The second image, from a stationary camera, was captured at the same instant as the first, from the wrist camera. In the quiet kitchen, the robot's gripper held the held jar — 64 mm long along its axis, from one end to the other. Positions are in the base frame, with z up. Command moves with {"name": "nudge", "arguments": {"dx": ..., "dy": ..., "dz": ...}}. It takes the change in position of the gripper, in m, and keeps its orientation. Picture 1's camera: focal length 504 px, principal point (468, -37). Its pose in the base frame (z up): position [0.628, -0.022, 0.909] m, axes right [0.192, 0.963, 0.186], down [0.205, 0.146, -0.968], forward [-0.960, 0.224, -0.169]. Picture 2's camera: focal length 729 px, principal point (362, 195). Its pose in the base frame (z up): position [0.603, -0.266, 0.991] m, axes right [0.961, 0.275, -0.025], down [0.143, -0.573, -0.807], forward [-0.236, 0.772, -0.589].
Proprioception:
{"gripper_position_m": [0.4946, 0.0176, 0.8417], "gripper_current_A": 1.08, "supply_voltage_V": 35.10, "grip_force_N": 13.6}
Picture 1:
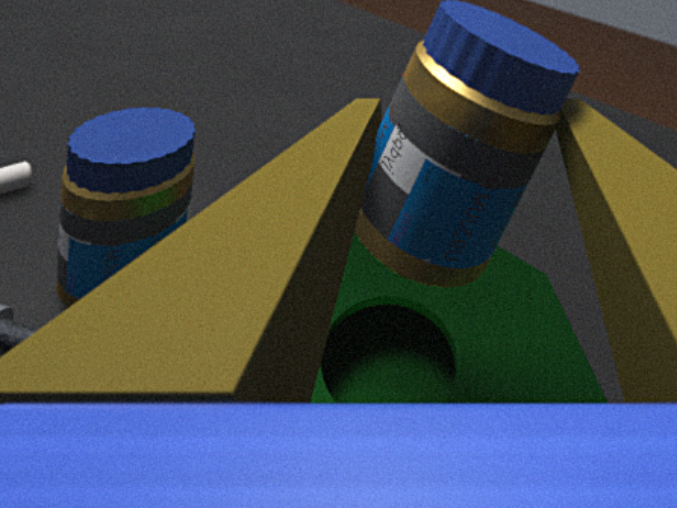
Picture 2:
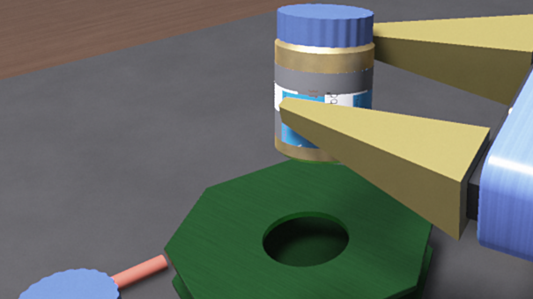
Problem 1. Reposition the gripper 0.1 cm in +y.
{"name": "nudge", "arguments": {"dx": 0.0000, "dy": 0.0010, "dz": 0.0000}}
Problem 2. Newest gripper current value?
1.08 A
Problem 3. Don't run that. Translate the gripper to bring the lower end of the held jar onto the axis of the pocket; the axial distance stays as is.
{"name": "nudge", "arguments": {"dx": -0.0135, "dy": 0.0022, "dz": 0.0000}}
